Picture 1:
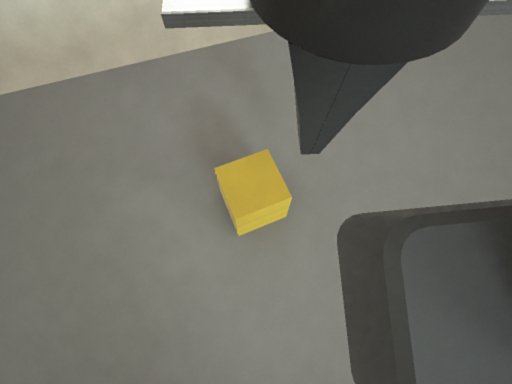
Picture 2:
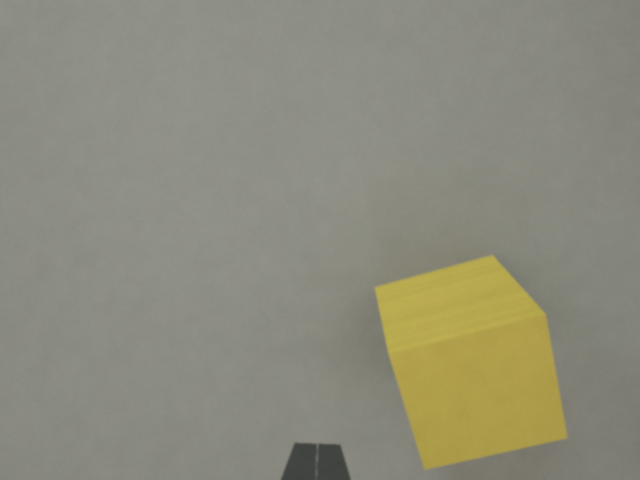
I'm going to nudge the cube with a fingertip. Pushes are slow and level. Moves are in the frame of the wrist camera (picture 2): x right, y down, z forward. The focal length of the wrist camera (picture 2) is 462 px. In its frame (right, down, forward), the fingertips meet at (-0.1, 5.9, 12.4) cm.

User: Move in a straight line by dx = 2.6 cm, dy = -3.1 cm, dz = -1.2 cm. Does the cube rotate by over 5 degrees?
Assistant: Yes

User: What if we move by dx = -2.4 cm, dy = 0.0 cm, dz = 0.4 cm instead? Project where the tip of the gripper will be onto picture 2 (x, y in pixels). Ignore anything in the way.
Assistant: (229, 454)

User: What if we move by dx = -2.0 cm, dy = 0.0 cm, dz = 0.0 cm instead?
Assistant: (241, 461)
